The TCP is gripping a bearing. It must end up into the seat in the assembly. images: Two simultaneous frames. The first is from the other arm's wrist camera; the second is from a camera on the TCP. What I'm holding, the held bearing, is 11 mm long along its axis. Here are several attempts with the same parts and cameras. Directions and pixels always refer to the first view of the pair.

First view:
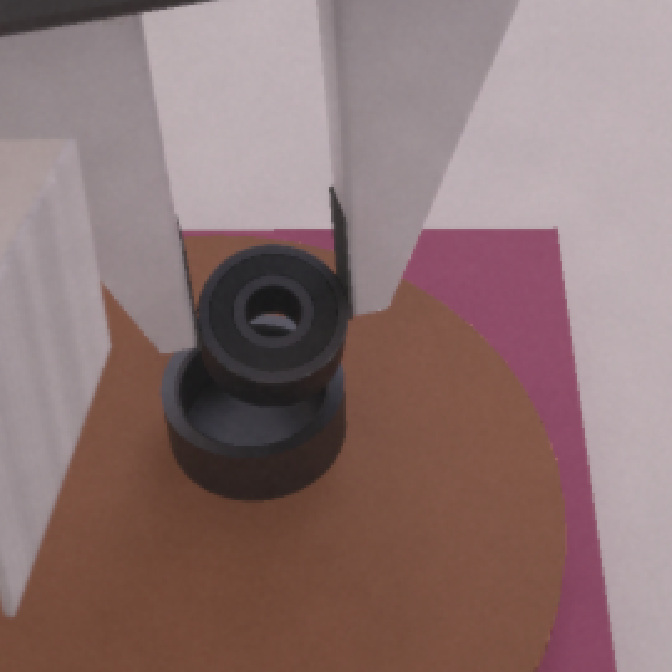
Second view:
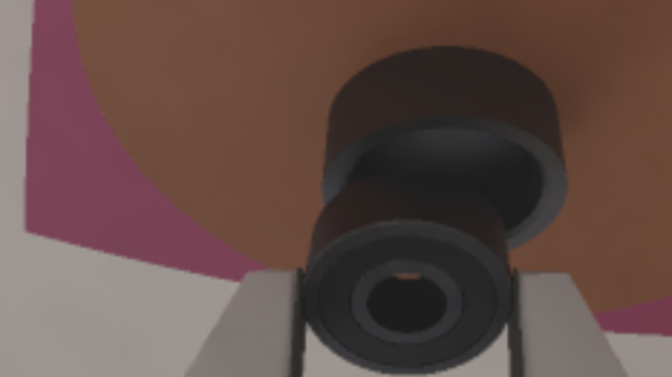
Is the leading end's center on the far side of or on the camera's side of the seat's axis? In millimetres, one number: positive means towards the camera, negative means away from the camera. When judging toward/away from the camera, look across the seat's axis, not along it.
-4.0
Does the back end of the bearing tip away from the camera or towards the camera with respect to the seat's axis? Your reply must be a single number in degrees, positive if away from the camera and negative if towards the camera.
-18
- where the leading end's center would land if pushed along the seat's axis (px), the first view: (274, 362)

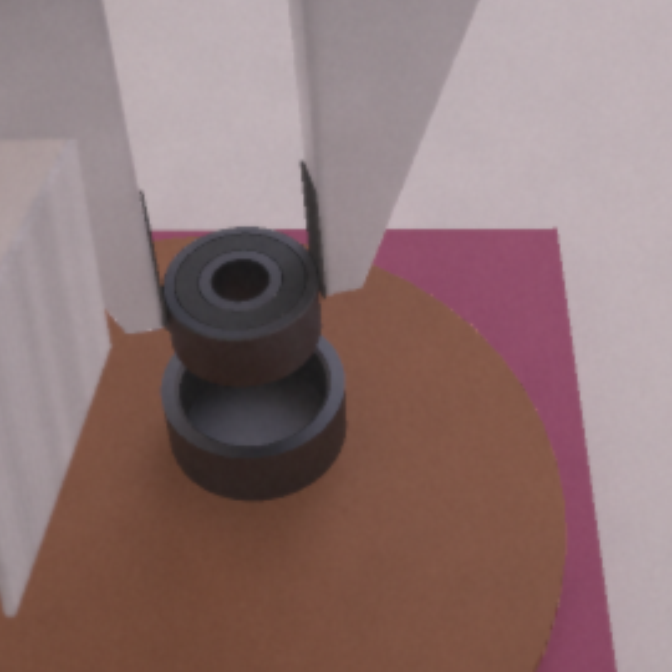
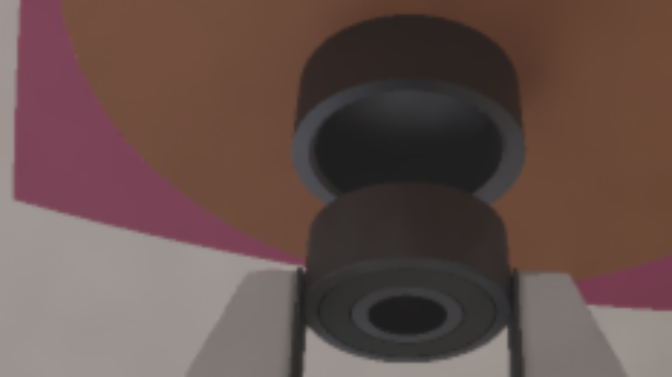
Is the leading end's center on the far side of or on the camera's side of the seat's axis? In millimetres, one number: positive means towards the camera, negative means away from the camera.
0.0
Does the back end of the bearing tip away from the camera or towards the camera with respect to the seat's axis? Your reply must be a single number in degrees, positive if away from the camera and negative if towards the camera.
0
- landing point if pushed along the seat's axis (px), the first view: (252, 382)

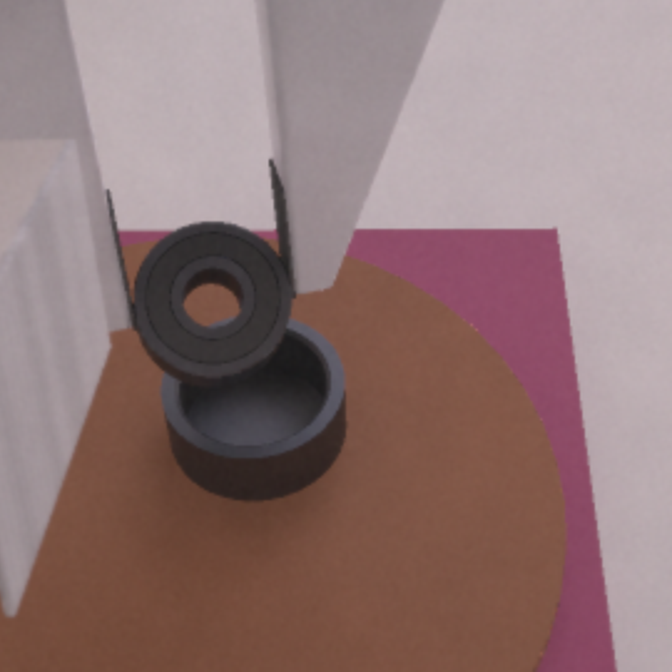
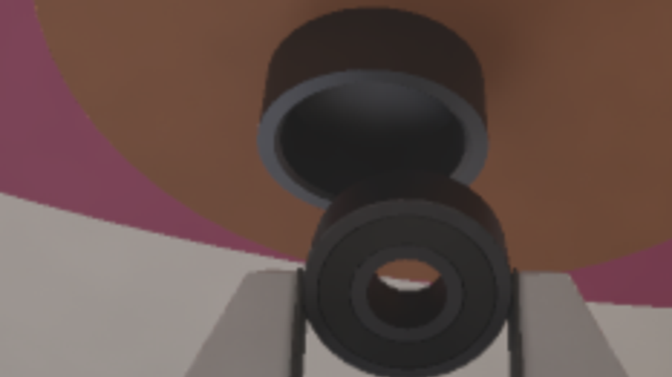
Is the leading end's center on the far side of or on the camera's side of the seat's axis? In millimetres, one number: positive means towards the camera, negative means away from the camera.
-2.7
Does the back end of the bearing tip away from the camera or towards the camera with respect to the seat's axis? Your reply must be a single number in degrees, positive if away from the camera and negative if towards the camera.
-31
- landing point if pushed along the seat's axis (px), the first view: (220, 375)

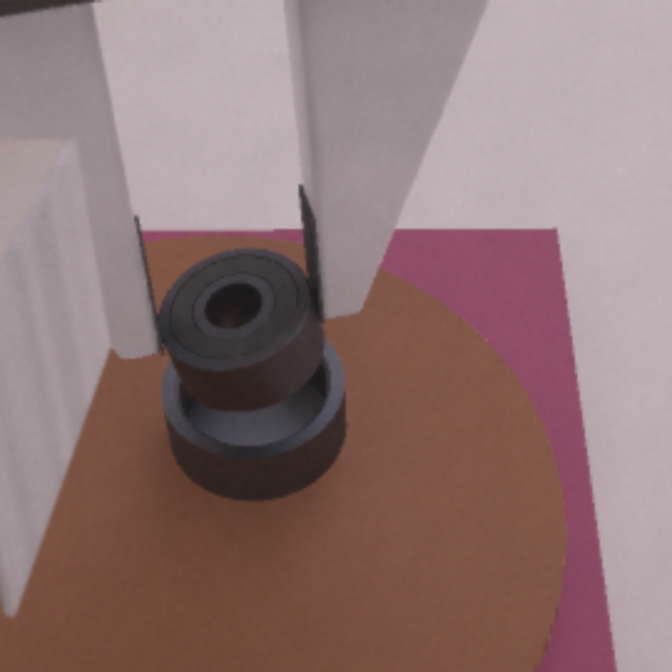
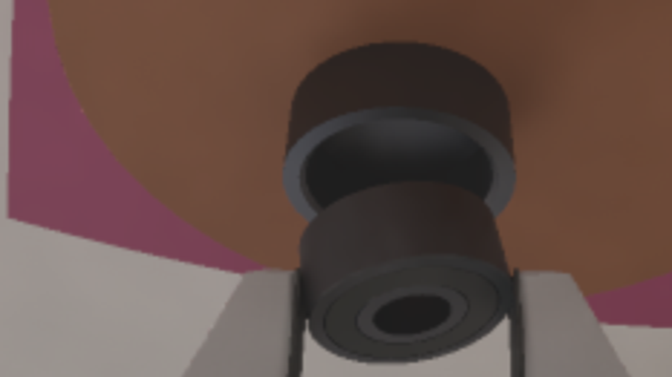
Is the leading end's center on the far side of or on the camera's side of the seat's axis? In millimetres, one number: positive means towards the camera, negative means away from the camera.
3.0
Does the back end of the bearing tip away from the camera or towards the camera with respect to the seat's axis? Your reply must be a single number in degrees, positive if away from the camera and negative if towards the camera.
-1
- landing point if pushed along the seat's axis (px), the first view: (256, 396)

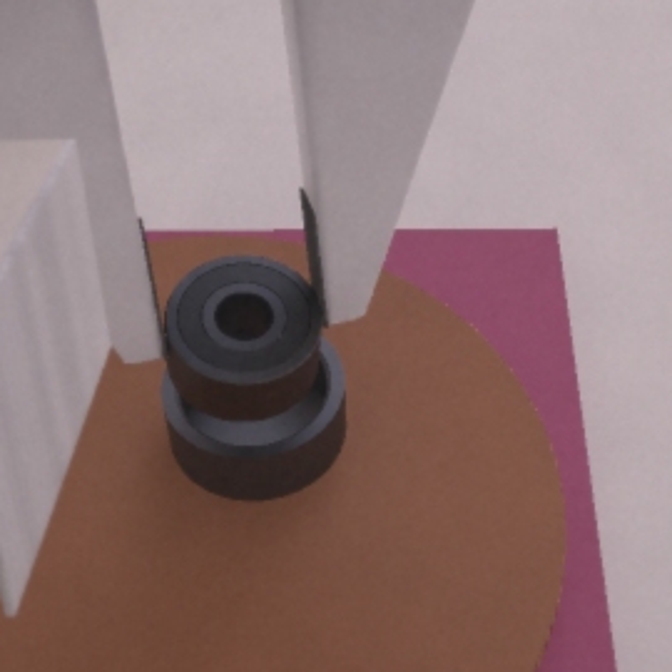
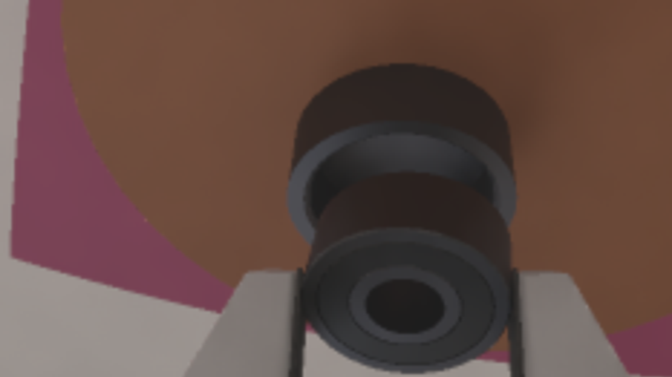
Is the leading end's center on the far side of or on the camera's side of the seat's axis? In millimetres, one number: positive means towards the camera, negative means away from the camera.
4.0
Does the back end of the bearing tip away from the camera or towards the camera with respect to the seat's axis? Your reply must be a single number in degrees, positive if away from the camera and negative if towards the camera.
-7
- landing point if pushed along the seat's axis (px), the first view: (248, 401)

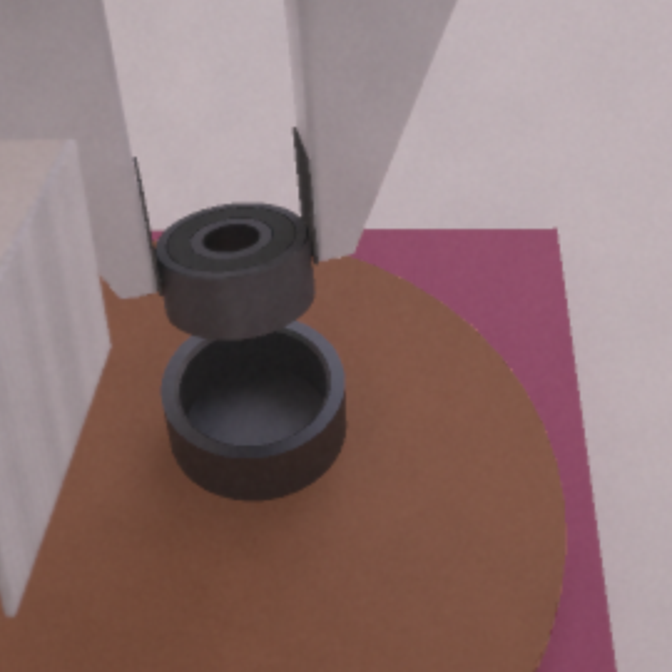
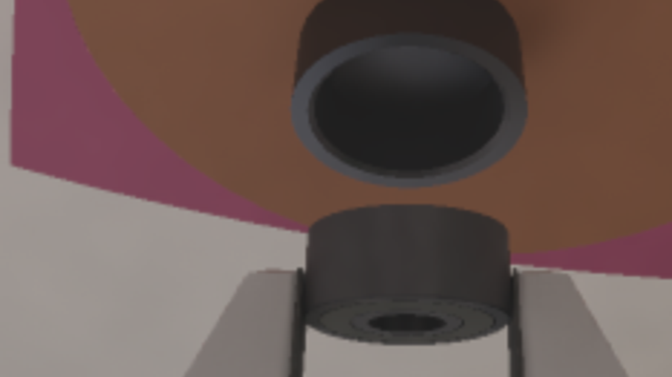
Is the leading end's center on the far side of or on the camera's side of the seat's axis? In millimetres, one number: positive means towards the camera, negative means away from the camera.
-3.7
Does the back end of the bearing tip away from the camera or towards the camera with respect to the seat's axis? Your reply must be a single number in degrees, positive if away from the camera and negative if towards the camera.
16
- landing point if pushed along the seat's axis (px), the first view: (248, 366)
